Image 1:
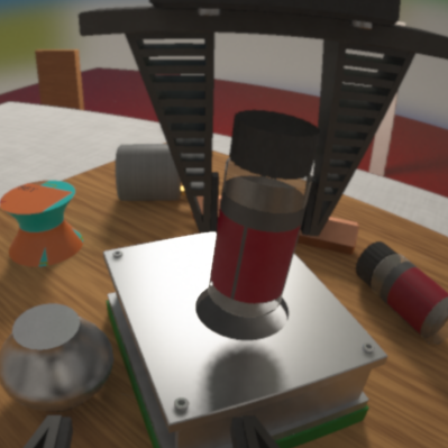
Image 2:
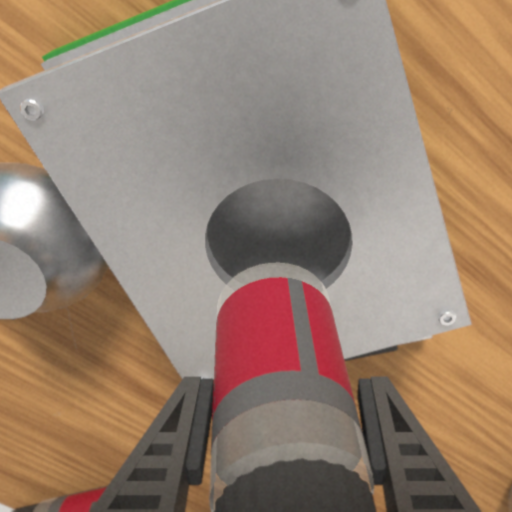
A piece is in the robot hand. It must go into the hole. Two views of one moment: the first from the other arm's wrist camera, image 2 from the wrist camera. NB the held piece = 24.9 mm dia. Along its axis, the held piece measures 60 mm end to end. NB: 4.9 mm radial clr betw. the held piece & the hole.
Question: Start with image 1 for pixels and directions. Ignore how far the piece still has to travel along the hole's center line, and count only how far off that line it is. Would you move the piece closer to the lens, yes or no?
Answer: No

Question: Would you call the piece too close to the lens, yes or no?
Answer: Yes

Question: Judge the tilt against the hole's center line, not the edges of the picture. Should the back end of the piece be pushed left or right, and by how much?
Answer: Left, 4.8°
